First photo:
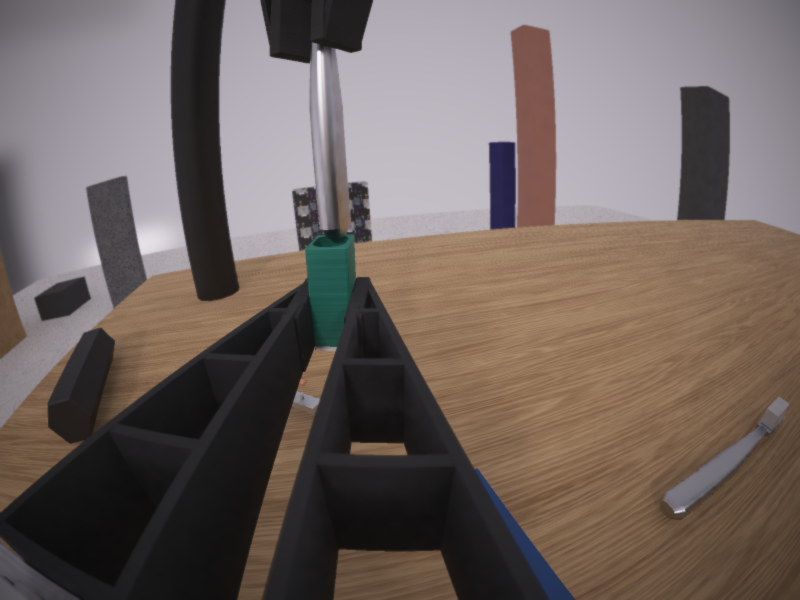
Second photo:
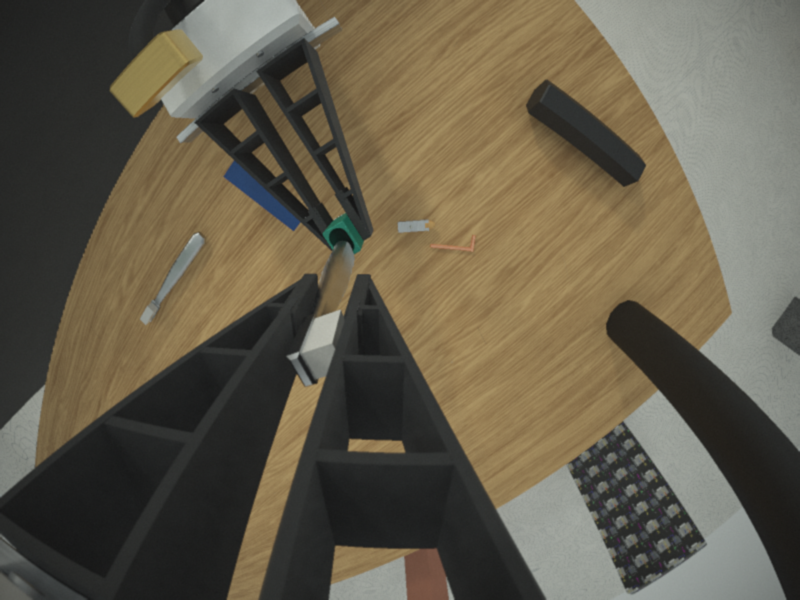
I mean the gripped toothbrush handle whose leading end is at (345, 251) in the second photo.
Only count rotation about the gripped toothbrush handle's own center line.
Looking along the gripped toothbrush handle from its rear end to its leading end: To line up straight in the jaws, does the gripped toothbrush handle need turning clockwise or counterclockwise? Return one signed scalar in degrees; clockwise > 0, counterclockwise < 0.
21

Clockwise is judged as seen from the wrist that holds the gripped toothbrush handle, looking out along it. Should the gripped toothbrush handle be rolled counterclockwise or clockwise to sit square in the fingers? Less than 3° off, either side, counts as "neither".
clockwise

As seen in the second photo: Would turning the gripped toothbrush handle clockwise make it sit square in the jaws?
yes

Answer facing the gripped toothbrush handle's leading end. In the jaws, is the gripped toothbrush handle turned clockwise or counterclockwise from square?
clockwise
